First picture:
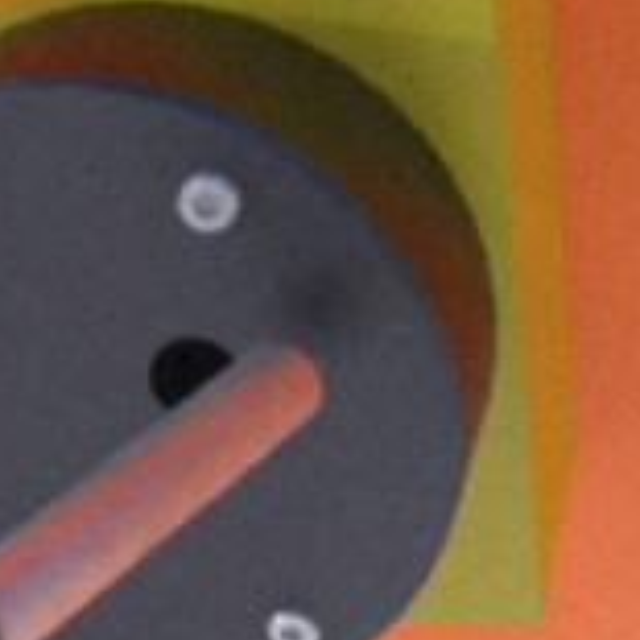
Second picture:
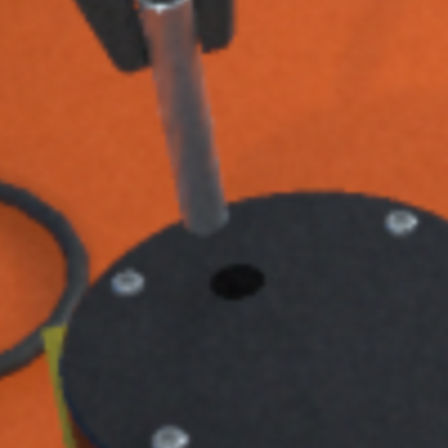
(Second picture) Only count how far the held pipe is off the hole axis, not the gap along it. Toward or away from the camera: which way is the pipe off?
Away from the camera
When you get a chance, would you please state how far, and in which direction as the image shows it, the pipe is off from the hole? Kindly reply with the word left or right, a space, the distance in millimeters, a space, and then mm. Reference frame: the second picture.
left 4.1 mm
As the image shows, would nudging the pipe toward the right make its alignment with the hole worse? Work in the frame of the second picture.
No
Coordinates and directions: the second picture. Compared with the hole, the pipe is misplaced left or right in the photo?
Left
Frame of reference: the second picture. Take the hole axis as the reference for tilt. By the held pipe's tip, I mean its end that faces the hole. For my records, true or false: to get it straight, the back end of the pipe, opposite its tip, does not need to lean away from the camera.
False
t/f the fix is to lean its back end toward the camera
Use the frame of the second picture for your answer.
false
